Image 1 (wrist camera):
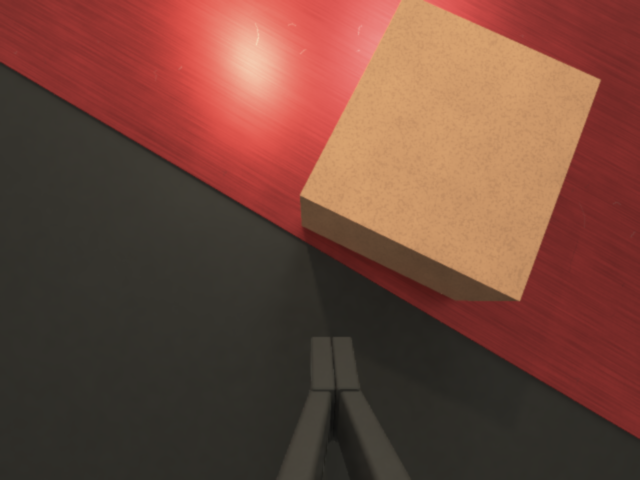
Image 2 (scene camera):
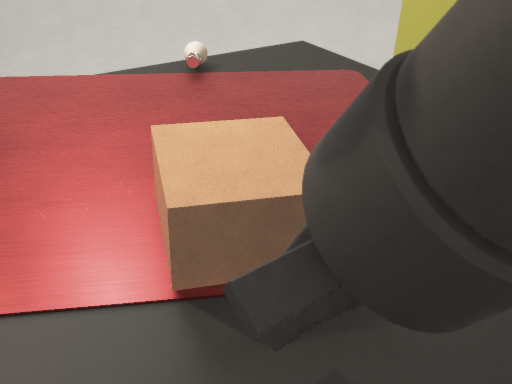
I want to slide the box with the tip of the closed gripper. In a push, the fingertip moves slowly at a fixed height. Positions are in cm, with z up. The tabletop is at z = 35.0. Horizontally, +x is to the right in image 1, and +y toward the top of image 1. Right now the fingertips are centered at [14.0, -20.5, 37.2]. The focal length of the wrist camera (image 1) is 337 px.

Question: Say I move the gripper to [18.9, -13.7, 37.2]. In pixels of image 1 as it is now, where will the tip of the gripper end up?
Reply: [435, 203]

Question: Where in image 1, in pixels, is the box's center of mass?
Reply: [433, 161]

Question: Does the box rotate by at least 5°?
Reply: Yes.
